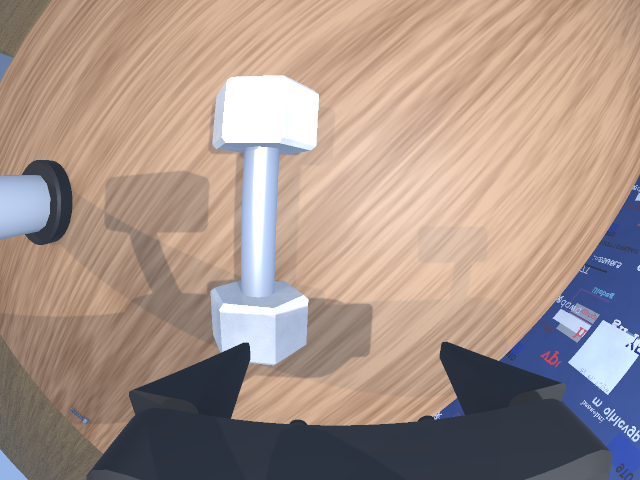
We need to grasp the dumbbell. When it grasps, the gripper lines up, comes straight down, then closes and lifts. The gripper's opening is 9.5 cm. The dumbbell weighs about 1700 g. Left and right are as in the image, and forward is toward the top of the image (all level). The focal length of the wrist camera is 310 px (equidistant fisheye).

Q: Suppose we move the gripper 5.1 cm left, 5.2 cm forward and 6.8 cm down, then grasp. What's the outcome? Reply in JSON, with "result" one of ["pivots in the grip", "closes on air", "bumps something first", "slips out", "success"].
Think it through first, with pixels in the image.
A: Open fingertips: (198, 229) and (336, 229)
Their height above the table: 3.9 cm
Way in: clear.
The fingers overlap it by 0.5 cm from their tips.
They meet a corner or a slope.
That's too steep for friction to hold.
Answer: {"result": "slips out"}
